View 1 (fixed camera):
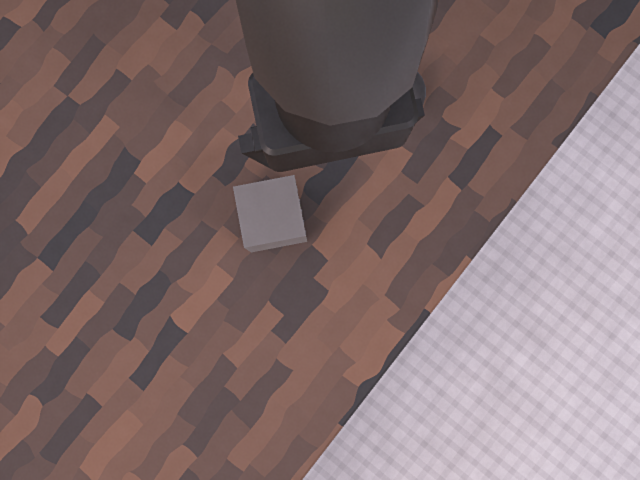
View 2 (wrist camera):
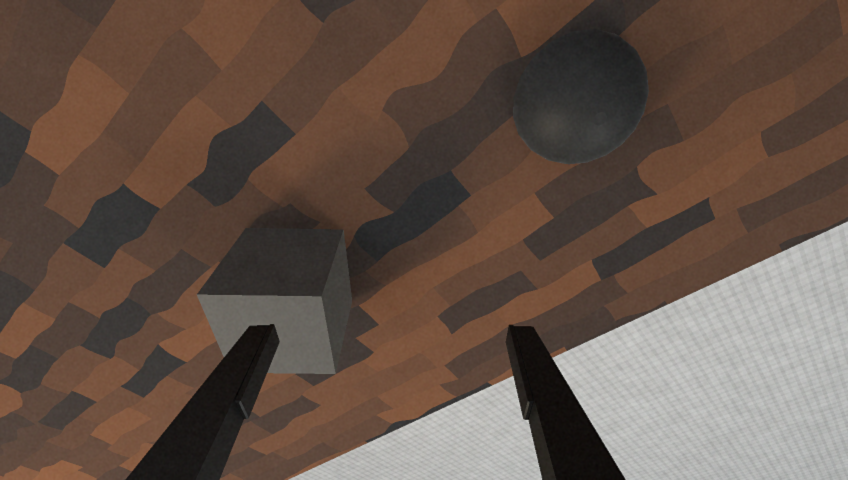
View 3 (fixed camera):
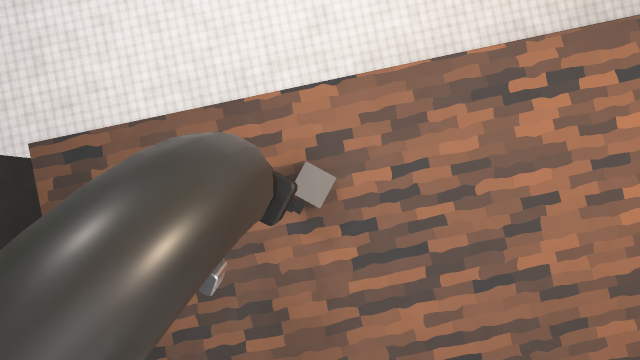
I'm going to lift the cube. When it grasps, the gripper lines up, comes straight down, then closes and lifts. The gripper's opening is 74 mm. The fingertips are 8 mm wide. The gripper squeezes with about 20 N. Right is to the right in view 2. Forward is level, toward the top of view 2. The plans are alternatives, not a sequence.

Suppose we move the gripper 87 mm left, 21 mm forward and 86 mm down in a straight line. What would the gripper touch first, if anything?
The table

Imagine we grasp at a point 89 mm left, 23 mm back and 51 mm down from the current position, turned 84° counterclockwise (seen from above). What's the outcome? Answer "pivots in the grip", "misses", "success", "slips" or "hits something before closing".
misses

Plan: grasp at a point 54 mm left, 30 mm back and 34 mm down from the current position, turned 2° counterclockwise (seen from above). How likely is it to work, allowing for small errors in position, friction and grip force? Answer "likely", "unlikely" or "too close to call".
likely

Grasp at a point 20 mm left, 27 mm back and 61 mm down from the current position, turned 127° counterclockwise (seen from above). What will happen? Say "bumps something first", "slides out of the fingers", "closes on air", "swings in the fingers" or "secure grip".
slides out of the fingers

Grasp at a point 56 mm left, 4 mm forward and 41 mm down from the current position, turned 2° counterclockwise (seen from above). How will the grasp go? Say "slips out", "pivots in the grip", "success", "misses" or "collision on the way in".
misses

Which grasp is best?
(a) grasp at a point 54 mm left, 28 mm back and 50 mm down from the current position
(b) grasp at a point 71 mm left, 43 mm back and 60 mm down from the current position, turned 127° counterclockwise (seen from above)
(a)

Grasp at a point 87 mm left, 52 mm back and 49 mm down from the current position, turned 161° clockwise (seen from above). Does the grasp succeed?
No

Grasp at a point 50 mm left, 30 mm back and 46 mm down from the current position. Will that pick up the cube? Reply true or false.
true

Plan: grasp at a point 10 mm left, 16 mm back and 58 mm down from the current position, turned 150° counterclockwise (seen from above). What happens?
A finger catches its edge, and pushes it aside.

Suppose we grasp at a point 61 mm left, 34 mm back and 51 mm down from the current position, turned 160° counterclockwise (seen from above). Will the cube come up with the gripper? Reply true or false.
true
